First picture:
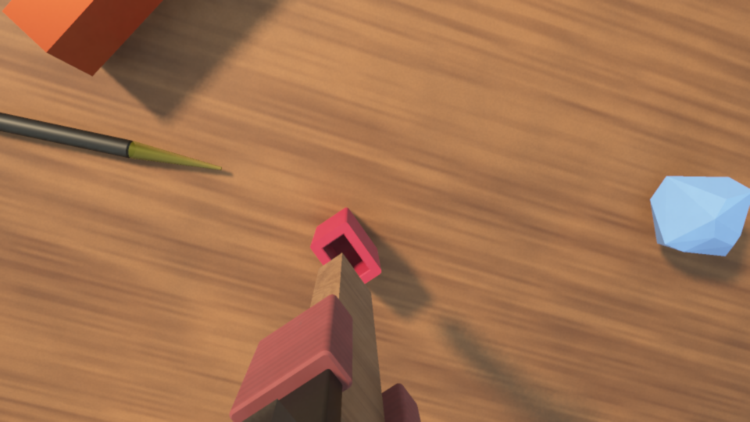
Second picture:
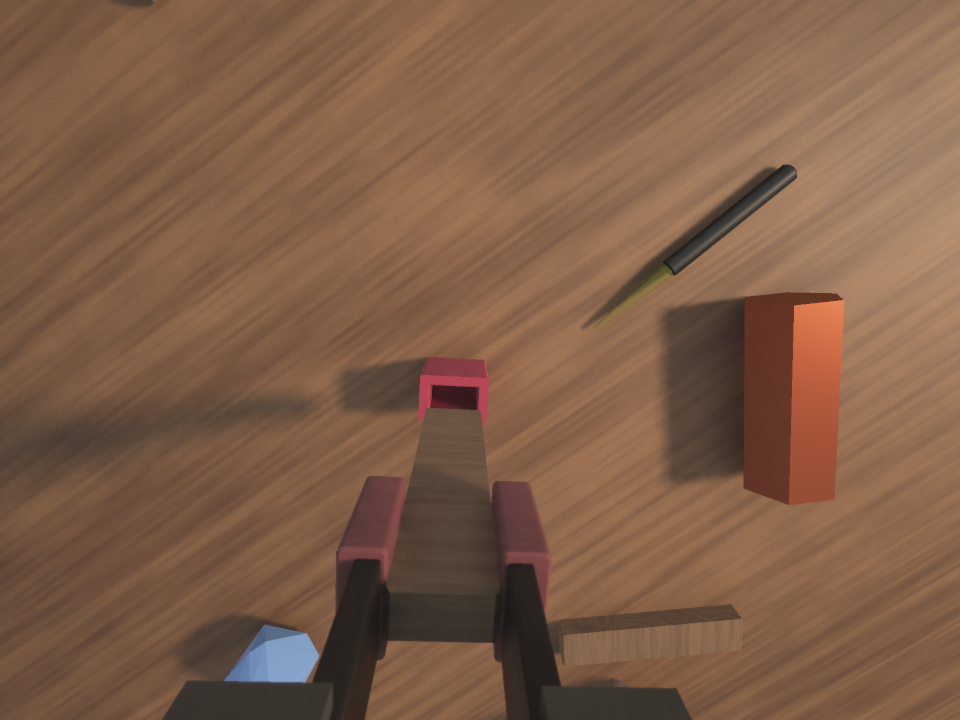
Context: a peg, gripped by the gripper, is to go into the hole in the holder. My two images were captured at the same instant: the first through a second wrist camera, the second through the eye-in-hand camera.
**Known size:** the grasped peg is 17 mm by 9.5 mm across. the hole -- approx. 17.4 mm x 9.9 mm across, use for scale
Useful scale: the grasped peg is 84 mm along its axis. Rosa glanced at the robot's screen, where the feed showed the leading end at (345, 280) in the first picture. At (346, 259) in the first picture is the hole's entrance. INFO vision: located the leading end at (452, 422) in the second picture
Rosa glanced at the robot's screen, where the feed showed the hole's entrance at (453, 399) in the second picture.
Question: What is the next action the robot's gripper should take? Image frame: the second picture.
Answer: It's lined up and straight, so slide it straight in.
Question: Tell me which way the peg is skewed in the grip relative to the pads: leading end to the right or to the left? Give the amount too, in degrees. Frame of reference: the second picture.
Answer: 0°
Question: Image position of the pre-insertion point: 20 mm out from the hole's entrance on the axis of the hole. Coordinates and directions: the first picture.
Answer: (345, 276)
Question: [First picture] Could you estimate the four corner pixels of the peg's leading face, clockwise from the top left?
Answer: (321, 268), (341, 254), (368, 291), (348, 304)
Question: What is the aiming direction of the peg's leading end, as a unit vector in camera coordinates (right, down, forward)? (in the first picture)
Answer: [-0.05, -0.20, 0.98]
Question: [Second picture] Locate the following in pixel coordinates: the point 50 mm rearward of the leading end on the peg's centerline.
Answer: (448, 502)
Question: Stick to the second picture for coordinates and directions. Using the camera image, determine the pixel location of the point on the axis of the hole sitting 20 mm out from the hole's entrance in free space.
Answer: (452, 418)
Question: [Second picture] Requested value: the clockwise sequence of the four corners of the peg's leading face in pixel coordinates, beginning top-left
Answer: (428, 409), (478, 411), (476, 436), (427, 433)
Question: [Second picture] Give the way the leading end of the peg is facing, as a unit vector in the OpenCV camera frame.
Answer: [-0.04, -0.20, 0.98]
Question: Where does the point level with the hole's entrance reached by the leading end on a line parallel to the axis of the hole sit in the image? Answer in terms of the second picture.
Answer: (453, 399)
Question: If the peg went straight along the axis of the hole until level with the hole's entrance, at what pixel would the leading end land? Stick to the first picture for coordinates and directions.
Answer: (346, 258)
